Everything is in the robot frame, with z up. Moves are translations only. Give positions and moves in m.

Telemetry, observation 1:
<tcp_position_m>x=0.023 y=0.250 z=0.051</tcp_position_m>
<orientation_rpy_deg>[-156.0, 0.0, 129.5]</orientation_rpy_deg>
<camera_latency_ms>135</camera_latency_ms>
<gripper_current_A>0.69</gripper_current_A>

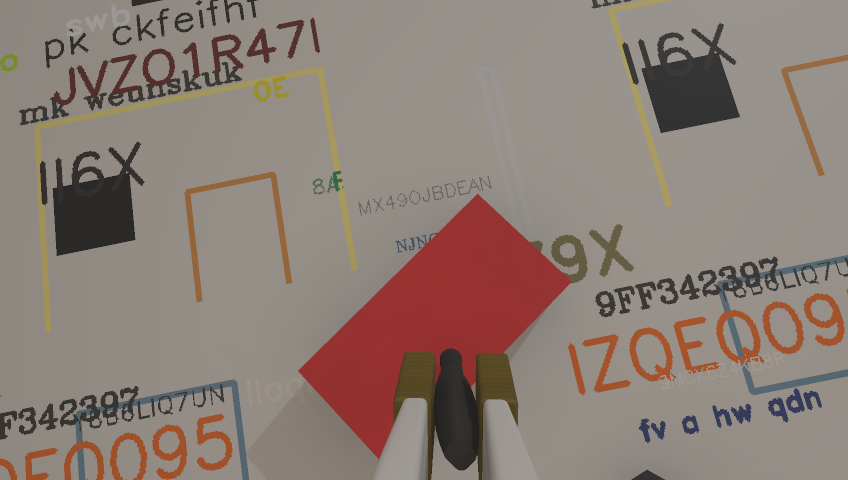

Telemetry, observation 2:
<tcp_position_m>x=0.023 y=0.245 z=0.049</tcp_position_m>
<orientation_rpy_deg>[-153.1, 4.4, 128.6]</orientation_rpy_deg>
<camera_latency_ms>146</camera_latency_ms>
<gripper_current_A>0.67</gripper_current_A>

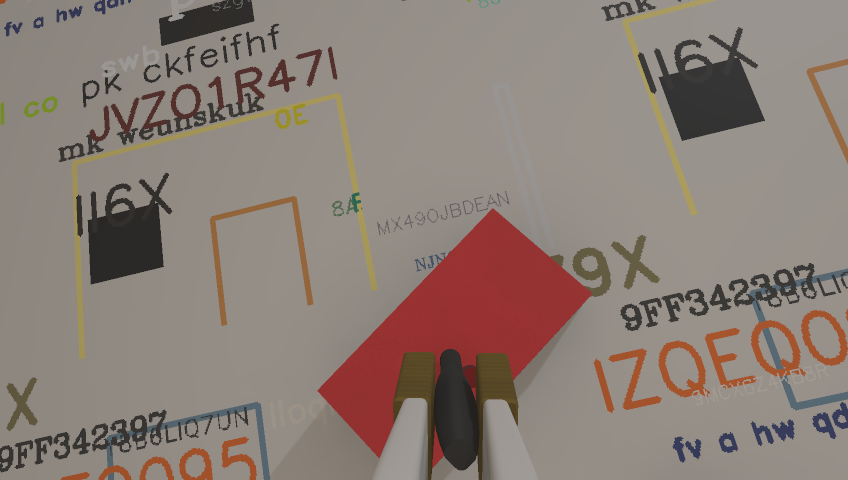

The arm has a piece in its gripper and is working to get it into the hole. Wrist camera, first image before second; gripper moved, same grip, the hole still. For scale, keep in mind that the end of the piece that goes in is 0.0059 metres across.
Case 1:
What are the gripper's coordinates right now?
x=0.023 y=0.245 z=0.049
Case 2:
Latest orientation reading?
[-153.1, 4.4, 128.6]
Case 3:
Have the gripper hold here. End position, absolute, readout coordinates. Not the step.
x=0.023 y=0.245 z=0.049
